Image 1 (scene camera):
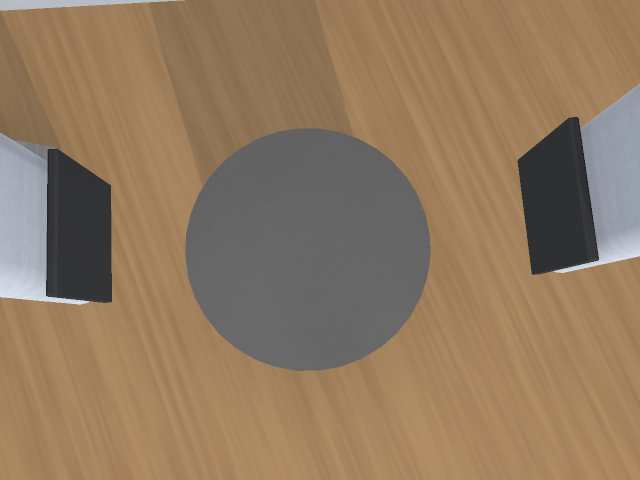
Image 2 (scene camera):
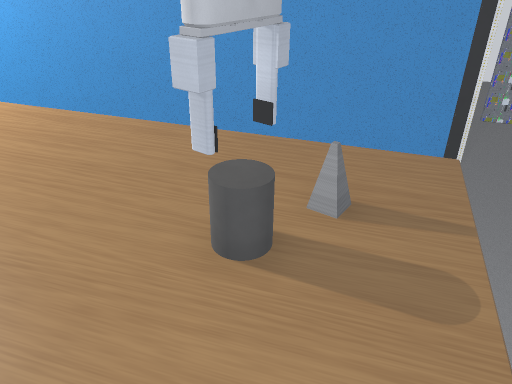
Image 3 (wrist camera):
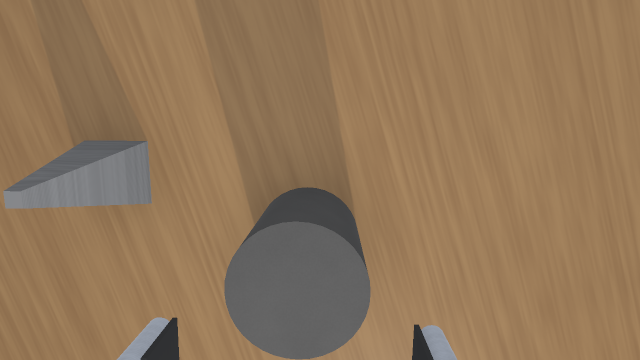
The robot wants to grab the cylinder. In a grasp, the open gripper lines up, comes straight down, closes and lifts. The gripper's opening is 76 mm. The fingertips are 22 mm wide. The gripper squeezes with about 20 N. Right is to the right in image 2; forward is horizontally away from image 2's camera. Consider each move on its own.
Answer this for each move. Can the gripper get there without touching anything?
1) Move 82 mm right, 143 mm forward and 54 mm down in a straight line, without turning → Yes
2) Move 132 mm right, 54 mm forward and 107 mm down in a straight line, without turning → No
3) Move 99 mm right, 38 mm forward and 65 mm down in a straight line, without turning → No
